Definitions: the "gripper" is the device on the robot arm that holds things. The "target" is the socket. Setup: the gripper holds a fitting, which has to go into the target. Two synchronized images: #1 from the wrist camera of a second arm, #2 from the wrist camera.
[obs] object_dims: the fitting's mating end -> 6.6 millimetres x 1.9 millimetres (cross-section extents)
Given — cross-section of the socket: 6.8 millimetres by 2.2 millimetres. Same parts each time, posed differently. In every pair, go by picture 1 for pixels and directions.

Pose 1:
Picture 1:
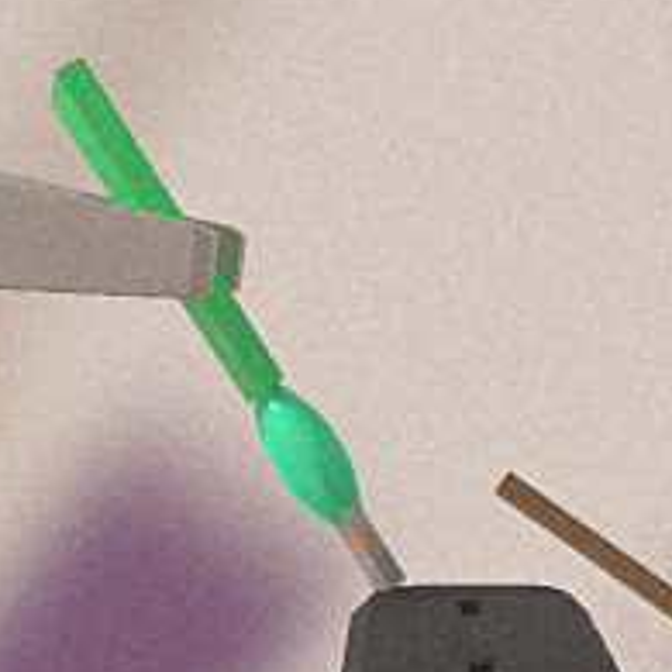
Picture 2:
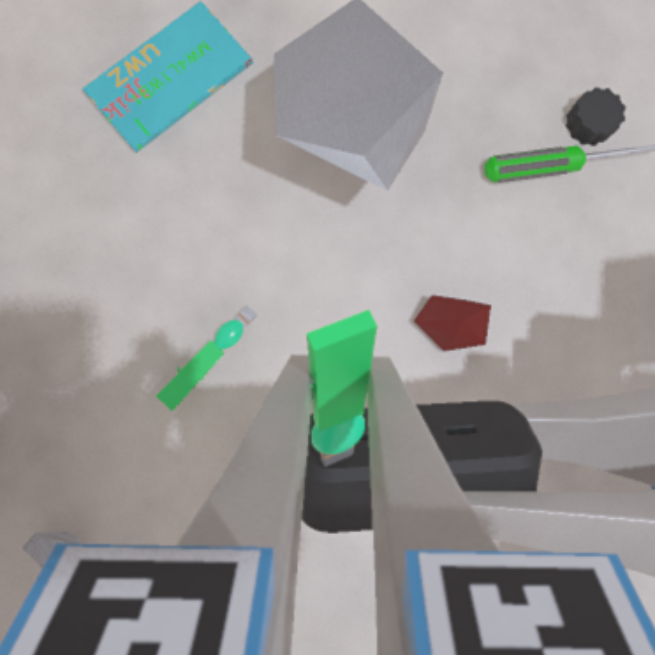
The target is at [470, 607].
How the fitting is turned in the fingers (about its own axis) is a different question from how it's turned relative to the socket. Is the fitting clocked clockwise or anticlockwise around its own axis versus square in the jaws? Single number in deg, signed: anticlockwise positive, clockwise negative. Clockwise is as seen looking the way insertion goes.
25

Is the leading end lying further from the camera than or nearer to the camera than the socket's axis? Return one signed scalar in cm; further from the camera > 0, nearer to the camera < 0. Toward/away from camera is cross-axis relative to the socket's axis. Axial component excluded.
0.47

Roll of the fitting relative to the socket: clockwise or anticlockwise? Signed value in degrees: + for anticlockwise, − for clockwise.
18

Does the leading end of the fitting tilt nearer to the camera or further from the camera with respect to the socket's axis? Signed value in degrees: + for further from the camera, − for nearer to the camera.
-3

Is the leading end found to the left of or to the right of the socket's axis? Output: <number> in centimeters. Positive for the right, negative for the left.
-0.79
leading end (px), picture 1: [391, 585]
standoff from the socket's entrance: 0.13 cm

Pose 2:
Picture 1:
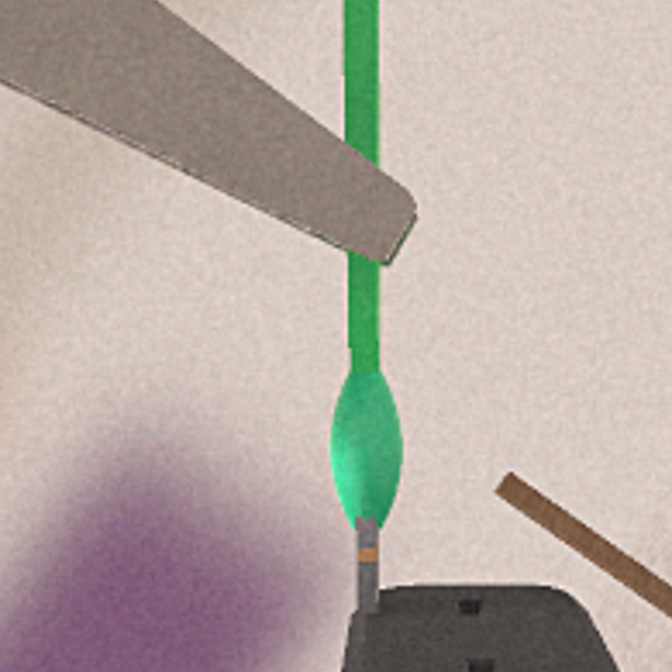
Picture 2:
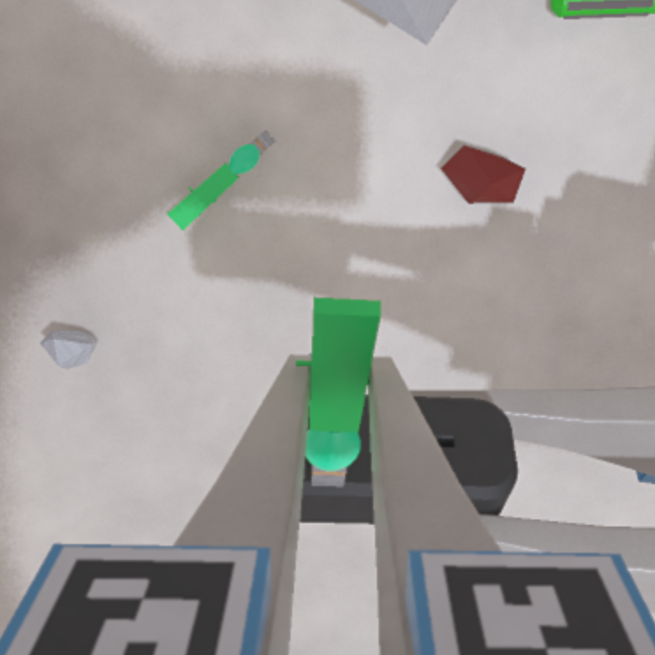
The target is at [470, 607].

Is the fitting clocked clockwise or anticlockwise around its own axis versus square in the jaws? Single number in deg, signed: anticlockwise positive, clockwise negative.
0

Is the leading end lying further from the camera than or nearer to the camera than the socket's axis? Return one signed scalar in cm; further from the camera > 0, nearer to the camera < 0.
-0.02

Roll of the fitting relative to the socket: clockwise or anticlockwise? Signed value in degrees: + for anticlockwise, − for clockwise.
0

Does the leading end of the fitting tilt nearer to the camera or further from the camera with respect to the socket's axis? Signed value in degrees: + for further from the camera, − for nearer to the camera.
0

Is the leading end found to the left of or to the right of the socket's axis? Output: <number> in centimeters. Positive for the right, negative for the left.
-1.01
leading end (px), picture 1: [368, 606]
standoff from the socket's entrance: 0.02 cm
